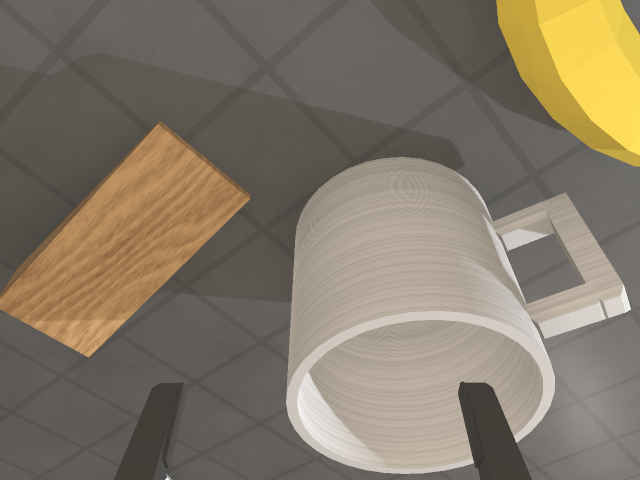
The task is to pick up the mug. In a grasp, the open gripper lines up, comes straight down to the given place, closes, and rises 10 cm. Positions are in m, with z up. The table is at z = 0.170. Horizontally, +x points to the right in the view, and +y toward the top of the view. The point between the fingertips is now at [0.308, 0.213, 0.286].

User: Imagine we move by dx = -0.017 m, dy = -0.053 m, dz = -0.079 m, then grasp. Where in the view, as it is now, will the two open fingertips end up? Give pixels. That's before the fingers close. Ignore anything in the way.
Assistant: [200, 304] and [351, 303]

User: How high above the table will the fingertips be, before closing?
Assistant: 0.037 m

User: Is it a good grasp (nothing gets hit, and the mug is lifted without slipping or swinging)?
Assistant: Yes.

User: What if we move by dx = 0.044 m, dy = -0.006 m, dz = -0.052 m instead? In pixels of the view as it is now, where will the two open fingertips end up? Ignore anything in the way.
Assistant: [371, 253] and [570, 252]
